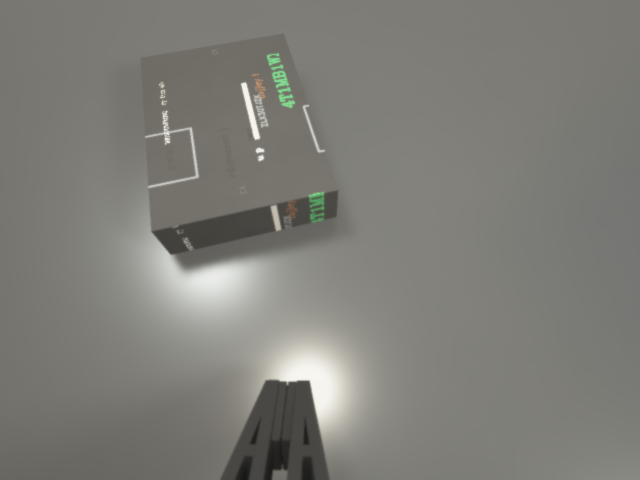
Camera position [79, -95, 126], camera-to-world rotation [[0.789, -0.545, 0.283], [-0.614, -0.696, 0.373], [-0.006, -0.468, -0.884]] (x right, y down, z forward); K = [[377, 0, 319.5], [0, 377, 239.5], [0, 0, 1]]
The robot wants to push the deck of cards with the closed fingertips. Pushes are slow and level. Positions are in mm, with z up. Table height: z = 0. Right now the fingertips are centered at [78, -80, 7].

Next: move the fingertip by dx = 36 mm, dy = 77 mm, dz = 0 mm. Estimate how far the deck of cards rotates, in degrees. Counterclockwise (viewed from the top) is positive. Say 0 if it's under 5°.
0
